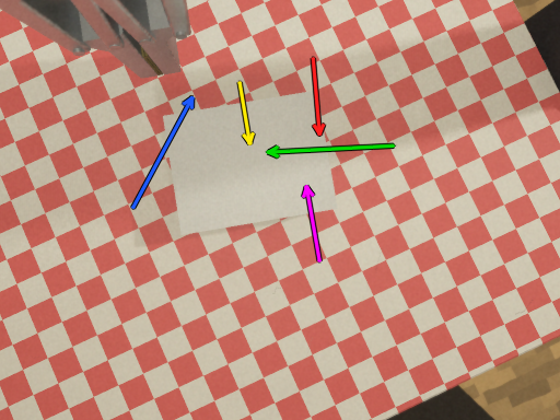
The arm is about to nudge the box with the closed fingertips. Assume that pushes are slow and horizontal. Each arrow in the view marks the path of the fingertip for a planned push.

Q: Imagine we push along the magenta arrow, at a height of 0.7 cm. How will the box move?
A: It slides, and turns counterclockwise by about 20° (seen from above).

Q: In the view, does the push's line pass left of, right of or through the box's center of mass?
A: Right of it

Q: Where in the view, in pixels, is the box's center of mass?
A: [250, 164]

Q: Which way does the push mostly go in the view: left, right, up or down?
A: up
